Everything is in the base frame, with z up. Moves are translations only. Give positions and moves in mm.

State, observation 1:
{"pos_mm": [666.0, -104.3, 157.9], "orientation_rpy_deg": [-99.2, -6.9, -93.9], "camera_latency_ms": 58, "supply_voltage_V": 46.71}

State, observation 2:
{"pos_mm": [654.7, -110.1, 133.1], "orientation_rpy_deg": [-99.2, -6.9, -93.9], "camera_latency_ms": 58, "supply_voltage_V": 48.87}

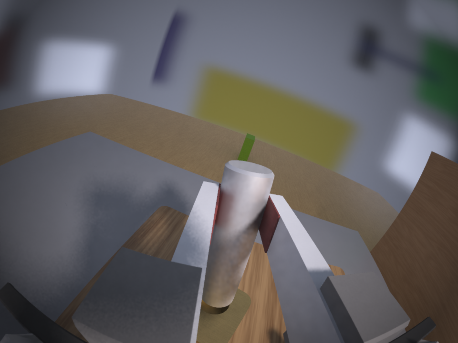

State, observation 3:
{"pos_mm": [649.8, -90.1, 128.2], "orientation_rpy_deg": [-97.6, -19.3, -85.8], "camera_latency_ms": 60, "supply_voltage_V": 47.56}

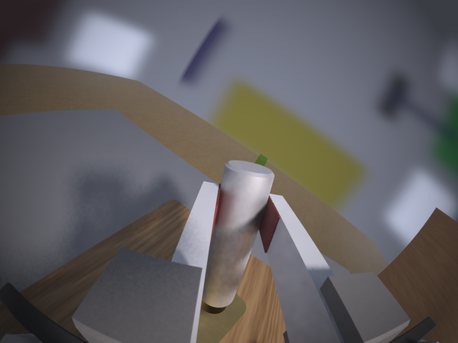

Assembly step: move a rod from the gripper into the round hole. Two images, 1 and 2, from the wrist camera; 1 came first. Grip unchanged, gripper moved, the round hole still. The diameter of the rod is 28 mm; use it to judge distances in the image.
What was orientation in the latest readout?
[-97.6, -19.3, -85.8]

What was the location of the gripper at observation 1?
[666.0, -104.3, 157.9]
